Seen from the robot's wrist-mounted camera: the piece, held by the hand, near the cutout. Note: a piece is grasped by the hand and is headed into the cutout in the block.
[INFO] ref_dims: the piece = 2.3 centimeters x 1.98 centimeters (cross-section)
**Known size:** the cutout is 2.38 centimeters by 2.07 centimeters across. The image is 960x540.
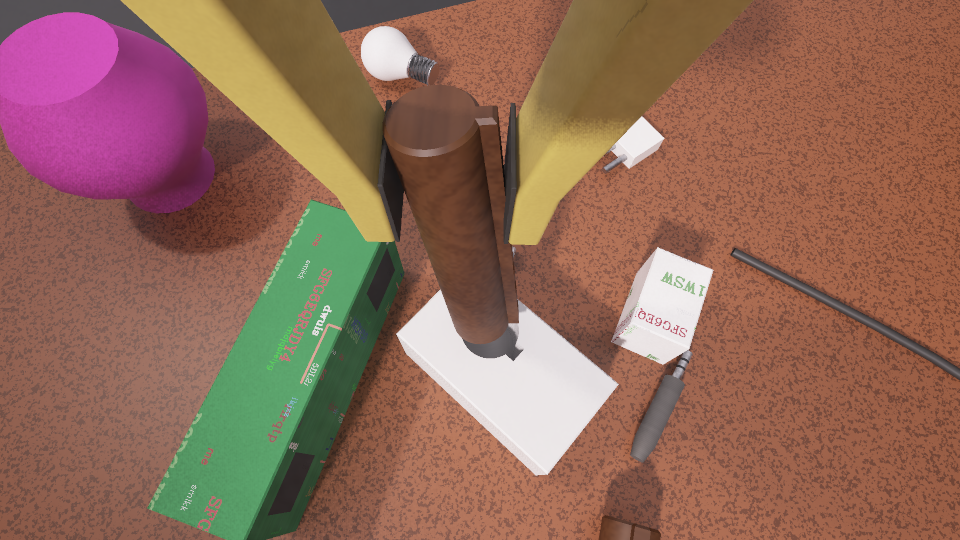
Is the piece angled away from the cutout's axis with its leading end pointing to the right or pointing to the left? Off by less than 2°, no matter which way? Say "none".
right
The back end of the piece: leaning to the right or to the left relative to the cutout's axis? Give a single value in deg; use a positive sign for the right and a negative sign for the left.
-8.5
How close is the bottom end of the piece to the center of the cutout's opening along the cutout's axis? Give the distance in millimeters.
3 mm
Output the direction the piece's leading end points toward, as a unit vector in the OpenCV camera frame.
[0.11, 0.51, 0.85]
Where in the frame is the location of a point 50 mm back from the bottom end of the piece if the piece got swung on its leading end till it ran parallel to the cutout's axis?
[486, 262]
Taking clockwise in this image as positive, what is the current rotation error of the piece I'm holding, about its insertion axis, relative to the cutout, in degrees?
-41.1°
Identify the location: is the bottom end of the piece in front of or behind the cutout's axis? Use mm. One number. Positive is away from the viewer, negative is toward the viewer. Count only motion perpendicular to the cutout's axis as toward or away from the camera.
3
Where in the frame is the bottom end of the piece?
[481, 318]
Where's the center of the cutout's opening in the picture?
[489, 329]
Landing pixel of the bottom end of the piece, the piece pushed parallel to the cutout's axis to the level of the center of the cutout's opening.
[481, 321]
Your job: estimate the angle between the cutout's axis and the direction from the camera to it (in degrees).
15.8°
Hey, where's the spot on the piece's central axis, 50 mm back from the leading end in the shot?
[461, 238]
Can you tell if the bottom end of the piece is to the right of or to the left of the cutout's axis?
left
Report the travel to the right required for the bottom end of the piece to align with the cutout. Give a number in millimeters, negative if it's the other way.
3
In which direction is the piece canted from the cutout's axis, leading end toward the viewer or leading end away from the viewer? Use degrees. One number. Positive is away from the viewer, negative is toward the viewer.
-7.8
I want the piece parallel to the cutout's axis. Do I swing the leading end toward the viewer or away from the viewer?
away
